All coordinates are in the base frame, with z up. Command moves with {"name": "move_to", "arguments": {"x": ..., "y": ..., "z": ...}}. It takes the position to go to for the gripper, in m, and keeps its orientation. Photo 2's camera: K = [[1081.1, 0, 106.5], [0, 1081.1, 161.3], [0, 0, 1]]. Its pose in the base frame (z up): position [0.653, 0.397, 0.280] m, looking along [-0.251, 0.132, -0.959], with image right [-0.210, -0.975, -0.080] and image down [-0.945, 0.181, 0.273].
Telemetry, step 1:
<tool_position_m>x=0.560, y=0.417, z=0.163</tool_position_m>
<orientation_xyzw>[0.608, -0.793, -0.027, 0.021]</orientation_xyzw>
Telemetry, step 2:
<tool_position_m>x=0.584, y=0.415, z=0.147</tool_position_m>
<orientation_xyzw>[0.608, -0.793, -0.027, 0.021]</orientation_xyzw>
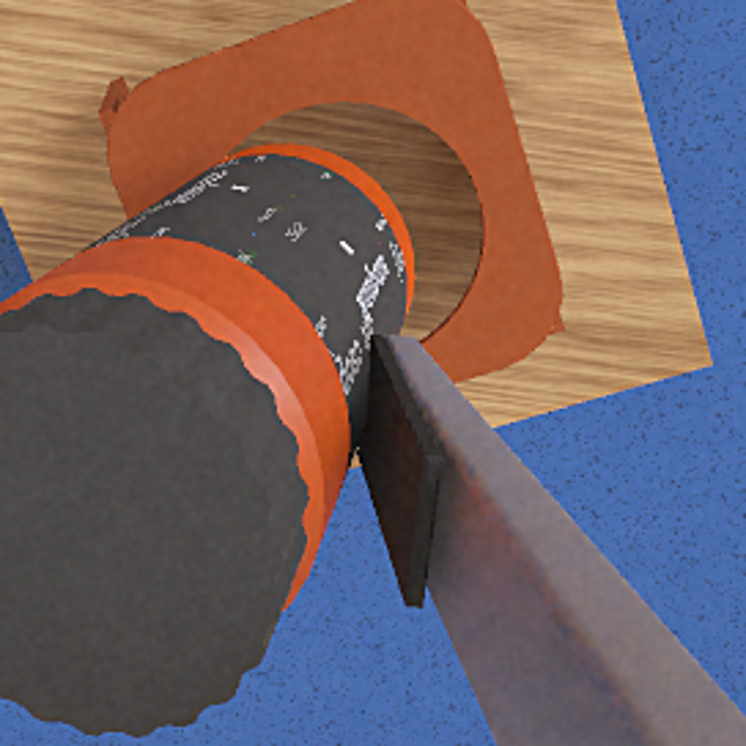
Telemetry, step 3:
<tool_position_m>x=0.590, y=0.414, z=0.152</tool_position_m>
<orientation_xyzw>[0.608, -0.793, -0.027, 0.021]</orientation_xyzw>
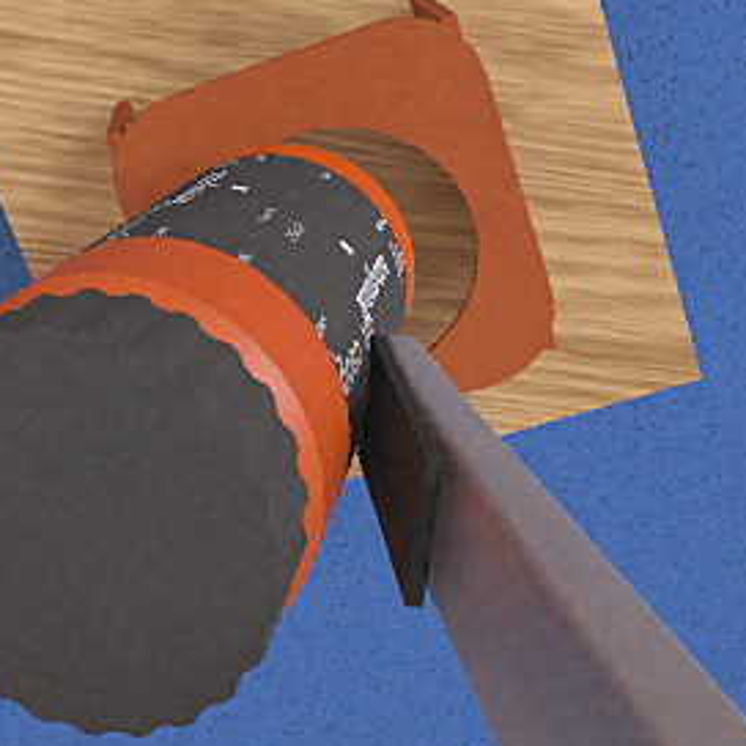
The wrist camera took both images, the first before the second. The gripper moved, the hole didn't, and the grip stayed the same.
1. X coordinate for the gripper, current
0.590
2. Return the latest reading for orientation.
[0.608, -0.793, -0.027, 0.021]
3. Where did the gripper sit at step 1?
x=0.560, y=0.417, z=0.163
